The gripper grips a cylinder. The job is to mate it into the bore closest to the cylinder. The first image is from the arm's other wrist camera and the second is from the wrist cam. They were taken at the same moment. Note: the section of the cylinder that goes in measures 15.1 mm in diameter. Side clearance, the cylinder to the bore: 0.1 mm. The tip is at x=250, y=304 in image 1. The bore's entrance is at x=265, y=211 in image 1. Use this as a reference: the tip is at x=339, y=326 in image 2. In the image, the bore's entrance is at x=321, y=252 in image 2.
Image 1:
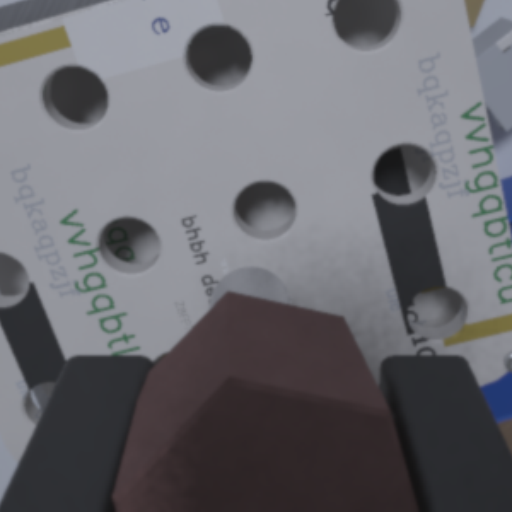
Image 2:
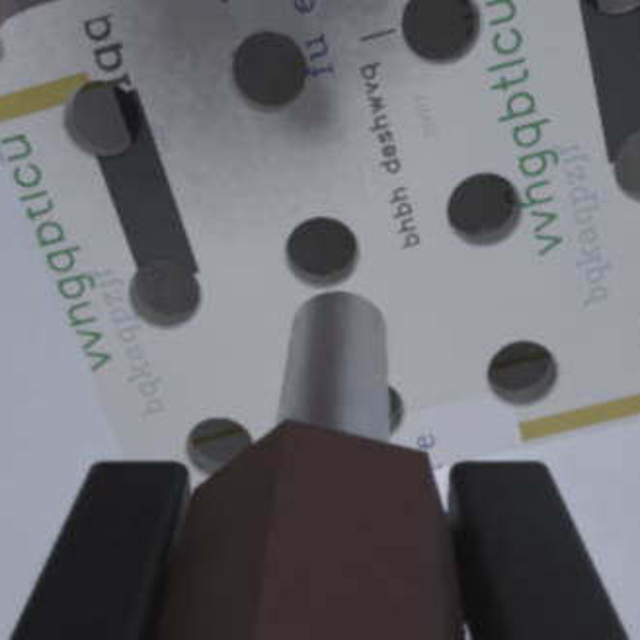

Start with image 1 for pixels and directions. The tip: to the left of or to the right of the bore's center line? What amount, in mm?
Left, 2.6 mm
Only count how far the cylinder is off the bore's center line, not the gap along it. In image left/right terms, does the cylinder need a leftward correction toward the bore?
No
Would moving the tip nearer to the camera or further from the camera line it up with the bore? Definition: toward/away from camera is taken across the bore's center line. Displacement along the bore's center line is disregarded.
Nearer
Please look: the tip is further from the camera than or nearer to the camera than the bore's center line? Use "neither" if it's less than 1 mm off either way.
Further
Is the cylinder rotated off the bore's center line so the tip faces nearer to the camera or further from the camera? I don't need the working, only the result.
Further
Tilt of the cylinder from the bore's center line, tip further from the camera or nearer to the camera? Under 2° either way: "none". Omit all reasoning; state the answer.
Further
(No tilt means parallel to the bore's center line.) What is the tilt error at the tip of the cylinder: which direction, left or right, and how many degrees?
Left, 3°
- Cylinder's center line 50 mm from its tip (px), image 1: x=267, y=462
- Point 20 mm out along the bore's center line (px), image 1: x=264, y=249
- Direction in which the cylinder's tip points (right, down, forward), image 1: [-0.07, -0.07, 1.00]
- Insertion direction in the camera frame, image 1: [0.00, -0.26, 0.96]
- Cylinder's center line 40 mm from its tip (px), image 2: x=324, y=544
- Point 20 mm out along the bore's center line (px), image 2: x=322, y=289
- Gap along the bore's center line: 38.9 mm
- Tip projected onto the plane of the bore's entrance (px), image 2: x=334, y=244
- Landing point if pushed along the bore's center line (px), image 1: x=254, y=218
